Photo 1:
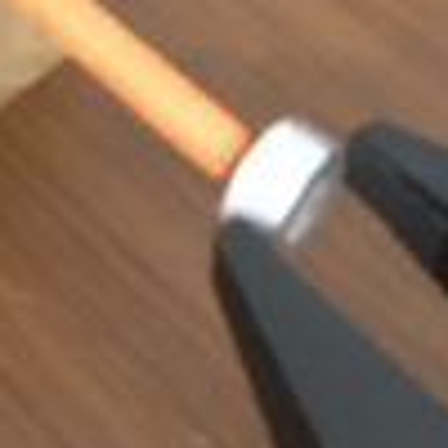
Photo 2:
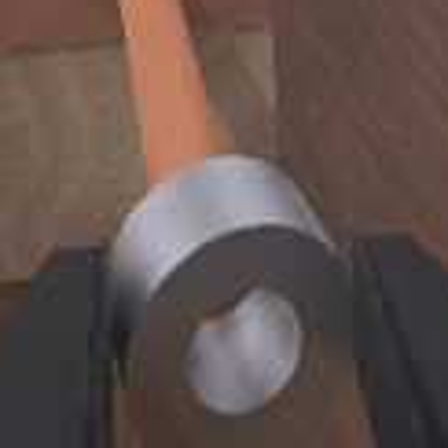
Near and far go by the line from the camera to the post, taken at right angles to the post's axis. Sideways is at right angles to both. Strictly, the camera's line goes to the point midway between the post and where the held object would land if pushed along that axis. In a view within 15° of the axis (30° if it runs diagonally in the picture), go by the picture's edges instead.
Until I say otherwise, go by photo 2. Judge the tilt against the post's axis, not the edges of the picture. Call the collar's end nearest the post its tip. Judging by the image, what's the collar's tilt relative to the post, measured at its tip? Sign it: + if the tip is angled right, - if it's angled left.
-7°
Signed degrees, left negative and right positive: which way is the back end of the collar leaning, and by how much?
+7°
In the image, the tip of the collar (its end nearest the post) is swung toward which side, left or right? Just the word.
left
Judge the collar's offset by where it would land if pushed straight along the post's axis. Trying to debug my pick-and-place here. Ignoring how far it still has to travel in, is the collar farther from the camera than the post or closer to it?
Farther
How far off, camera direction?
1.3 mm too far from the camera.
